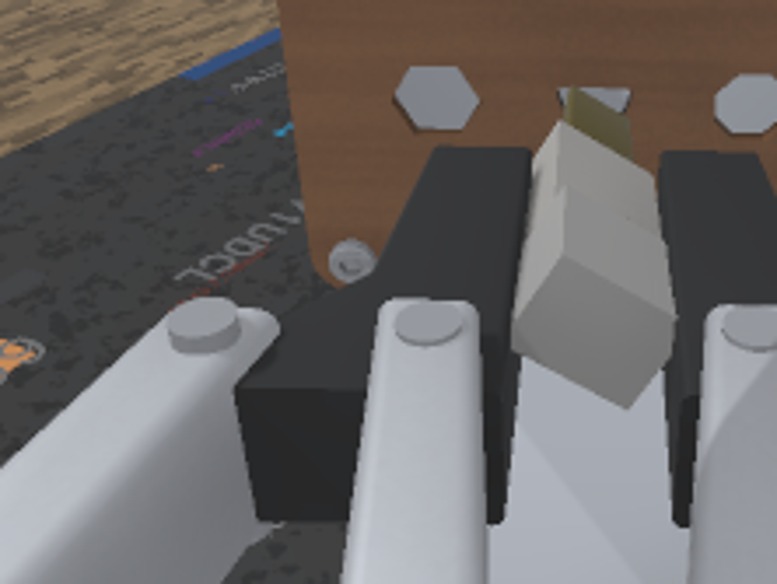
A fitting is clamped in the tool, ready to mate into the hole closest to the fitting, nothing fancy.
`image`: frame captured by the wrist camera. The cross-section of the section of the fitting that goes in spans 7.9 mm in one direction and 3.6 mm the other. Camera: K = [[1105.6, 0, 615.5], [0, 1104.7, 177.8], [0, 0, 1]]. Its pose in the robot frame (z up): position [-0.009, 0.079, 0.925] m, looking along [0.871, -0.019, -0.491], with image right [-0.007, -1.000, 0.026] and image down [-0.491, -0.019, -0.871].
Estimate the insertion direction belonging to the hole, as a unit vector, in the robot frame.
[1.00, 0.00, 0.00]

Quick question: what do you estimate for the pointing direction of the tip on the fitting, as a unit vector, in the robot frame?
[0.99, 0.02, -0.10]

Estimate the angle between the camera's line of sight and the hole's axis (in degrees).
26°

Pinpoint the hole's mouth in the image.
(594, 105)

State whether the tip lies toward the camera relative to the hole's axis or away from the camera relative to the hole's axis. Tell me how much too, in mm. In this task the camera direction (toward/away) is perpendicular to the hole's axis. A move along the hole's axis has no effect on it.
Toward, 2.1 mm

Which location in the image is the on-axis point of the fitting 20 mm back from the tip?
(593, 185)

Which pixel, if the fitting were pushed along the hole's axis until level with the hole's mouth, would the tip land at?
(593, 89)

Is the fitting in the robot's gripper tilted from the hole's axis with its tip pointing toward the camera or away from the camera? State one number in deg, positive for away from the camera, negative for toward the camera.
+6

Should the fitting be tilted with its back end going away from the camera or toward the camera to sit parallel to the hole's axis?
Away

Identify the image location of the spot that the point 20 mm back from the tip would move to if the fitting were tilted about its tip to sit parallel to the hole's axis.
(590, 204)

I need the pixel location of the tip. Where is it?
(592, 113)

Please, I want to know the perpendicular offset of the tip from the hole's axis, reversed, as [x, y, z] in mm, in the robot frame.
[0.0, -0.2, -2.1]

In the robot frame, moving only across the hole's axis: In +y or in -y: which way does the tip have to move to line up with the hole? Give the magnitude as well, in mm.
-y, 0.2 mm

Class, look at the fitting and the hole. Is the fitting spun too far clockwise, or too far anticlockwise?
clockwise

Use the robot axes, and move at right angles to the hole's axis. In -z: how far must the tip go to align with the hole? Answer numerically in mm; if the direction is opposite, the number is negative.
+2.1

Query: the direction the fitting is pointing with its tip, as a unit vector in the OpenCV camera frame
[-0.02, -0.40, 0.92]
